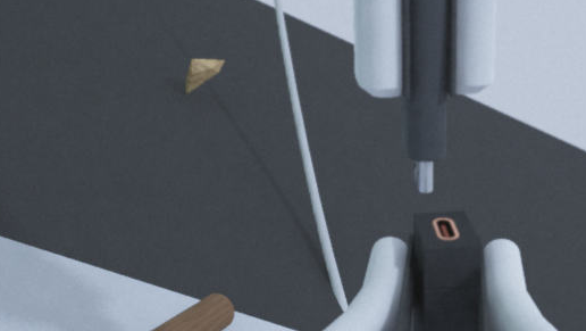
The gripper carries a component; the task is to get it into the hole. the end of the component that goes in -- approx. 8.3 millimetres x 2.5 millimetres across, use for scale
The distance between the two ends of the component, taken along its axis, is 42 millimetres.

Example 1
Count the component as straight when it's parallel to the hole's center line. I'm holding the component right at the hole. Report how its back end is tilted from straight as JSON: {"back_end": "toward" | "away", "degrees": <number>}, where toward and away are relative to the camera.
{"back_end": "toward", "degrees": 3}
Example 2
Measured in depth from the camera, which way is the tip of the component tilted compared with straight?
Away from the camera
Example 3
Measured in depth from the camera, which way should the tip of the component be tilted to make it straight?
Toward the camera
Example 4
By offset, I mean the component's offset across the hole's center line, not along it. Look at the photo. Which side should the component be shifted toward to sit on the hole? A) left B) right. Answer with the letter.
B
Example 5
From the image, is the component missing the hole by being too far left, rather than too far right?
Yes
